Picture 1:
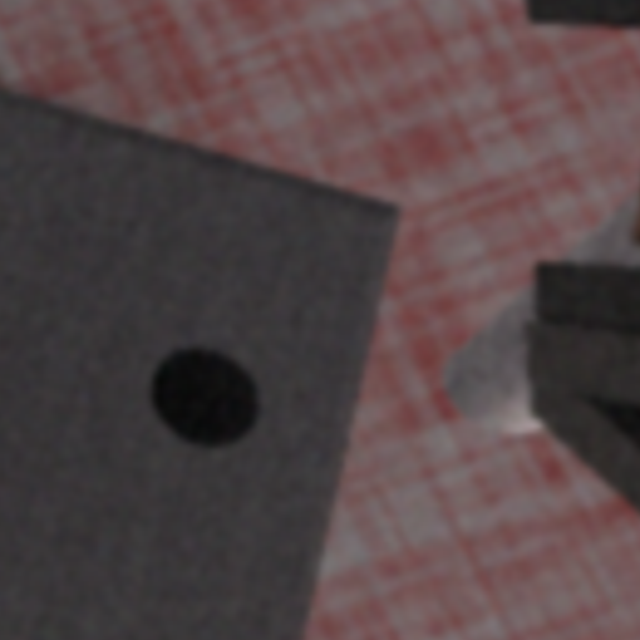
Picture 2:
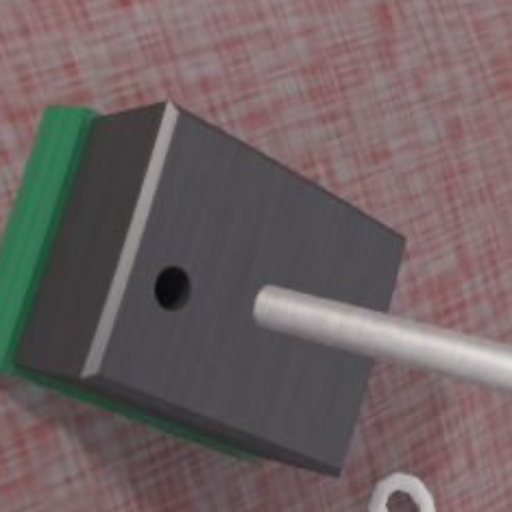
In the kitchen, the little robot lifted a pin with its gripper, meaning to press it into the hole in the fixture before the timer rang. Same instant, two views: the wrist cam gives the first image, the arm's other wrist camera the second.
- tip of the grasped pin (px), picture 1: (500, 386)
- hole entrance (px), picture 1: (204, 397)
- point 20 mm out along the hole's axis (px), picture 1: (352, 406)
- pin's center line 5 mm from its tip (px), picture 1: (517, 373)
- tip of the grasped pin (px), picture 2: (265, 306)
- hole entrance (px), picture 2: (173, 288)
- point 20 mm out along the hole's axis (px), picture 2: (250, 292)
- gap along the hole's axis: 28.5 mm
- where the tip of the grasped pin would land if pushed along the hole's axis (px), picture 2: (151, 298)
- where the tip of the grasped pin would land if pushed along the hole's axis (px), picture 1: (264, 376)
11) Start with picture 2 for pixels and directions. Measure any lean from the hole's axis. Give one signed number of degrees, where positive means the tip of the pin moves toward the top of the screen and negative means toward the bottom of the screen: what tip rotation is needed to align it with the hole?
-9
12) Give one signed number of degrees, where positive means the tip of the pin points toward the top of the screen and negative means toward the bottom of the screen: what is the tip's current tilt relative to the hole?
9
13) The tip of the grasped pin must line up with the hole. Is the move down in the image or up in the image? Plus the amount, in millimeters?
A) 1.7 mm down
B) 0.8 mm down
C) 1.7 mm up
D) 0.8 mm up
C
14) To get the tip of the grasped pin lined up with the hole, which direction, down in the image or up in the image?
up
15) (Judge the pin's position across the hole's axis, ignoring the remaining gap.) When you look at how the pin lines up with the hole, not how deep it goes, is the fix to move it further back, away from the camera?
Yes
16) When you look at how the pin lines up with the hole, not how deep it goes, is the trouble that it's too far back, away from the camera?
No
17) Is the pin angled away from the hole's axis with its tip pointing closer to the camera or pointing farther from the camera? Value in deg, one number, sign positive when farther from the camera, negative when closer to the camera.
-18
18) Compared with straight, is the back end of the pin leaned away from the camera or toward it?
Away from the camera
